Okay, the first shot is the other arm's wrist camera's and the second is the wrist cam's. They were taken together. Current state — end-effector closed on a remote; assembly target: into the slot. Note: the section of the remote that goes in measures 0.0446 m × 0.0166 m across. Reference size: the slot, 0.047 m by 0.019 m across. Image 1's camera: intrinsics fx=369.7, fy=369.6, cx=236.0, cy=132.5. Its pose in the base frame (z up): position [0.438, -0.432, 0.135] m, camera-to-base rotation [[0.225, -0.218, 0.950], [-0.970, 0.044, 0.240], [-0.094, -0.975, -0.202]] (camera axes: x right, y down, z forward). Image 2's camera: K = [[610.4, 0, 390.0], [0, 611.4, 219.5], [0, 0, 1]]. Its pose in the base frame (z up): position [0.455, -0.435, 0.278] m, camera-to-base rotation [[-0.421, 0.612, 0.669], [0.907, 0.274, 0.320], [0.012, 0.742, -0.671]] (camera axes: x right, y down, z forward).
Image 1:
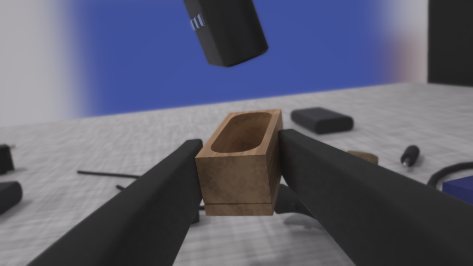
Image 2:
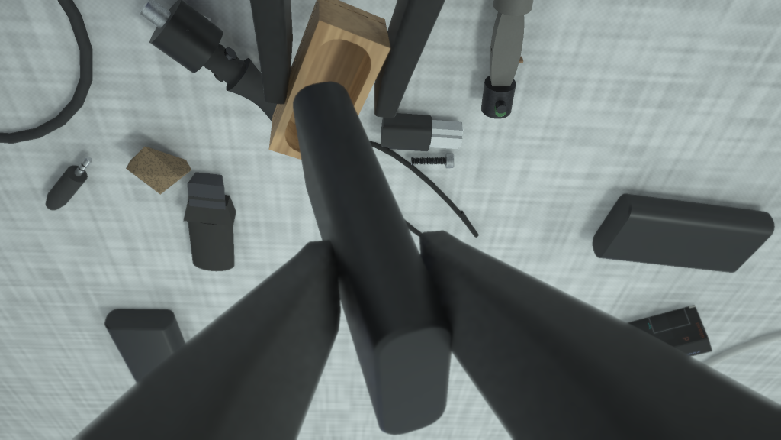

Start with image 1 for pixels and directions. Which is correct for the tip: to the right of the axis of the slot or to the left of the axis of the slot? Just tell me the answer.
right
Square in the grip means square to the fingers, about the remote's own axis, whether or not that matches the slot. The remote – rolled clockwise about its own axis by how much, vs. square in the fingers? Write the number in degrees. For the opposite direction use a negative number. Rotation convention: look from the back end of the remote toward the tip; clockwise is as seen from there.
+1
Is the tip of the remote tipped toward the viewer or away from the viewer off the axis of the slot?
toward
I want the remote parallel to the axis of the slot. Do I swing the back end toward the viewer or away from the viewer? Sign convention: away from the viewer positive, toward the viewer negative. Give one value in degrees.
-2
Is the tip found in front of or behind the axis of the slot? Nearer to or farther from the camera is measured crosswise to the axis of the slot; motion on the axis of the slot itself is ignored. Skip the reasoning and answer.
in front
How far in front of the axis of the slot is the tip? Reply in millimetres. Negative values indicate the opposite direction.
+2.4
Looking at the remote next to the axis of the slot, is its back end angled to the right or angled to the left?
left
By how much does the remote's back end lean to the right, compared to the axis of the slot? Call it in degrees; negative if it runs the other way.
-13
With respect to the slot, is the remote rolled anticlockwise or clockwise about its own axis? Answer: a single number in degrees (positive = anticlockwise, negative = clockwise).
+27
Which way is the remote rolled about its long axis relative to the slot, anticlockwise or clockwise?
anticlockwise
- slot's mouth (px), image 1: (244, 129)
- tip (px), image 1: (236, 58)
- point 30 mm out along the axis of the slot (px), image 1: (233, 55)
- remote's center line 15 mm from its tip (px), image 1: (221, 19)
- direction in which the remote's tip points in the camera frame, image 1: [0.36, 0.89, 0.28]
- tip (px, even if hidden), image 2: (325, 142)
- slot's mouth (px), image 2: (326, 101)
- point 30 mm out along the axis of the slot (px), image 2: (327, 151)
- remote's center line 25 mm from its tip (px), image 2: (345, 196)
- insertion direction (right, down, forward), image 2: [-0.08, -0.66, 0.75]
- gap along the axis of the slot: 29.0 mm
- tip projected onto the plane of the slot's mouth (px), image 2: (325, 95)
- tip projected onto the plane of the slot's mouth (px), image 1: (246, 131)
